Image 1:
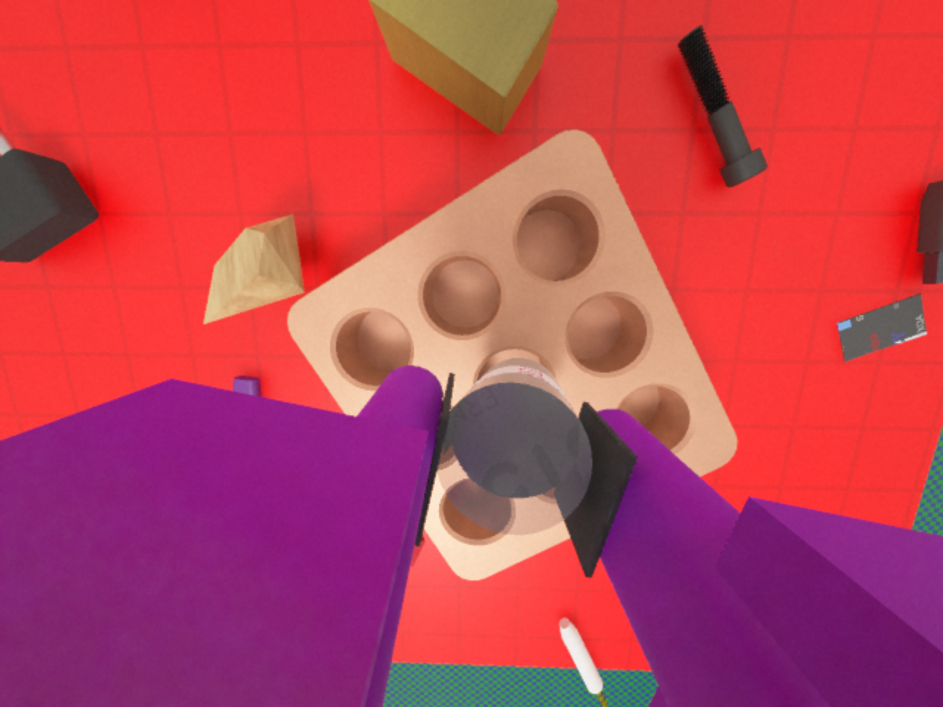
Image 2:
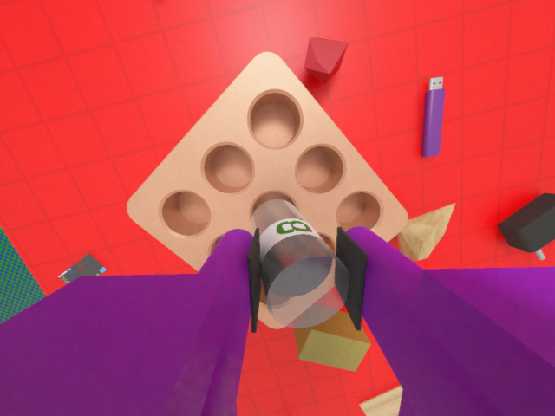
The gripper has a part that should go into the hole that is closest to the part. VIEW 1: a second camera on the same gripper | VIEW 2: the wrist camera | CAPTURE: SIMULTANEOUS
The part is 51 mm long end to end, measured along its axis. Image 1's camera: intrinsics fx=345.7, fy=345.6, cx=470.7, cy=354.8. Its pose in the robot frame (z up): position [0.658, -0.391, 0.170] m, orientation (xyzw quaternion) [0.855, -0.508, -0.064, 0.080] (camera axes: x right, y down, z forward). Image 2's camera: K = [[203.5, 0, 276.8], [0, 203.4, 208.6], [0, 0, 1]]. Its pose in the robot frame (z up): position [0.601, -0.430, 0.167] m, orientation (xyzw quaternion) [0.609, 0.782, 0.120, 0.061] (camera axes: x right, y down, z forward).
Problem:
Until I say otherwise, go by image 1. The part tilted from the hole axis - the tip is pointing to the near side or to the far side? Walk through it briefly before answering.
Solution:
If it were straight, the part would be seen about 20° from end-on
It's seen about 11° from end-on
Its back end leans 20 - 11 = 9° to the near side, so its tip points to the far side
=> Far side
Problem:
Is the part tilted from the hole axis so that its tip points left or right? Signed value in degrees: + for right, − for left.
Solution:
5
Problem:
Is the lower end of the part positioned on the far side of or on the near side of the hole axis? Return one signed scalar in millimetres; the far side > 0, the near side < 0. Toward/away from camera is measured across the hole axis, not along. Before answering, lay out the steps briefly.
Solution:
Image 1: tip at [518, 398], hole at [514, 387]
Image 2: tip at [275, 222], hole at [274, 214]
Let g be the gap along the axis, d the offset away from image 1's camera, and s the offset to the right in image 1
s ≈ 0.1 mm
In image 1 it looks 3.7 mm out along the axis: 0.3 g + 0.95 d = 3.7
In image 2 it looks 3.8 mm out along the axis: 0.29 g - 0.86 d + 0.41 s = 3.8
Solving: g = 12.7 mm, d = -0.1 mm
=> -0.1
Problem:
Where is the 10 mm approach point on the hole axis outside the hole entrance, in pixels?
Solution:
[517, 396]
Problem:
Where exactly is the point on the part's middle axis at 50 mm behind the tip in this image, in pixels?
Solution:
[510, 458]
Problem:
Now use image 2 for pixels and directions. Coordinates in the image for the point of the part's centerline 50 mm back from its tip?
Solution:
[309, 292]
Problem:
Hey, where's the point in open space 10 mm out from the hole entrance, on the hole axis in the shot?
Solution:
[275, 220]
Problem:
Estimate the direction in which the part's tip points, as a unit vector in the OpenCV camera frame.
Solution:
[-0.21, -0.35, 0.91]
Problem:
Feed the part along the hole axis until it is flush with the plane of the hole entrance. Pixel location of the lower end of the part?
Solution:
[274, 215]
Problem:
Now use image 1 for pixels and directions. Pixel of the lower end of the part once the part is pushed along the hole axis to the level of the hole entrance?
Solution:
[514, 386]
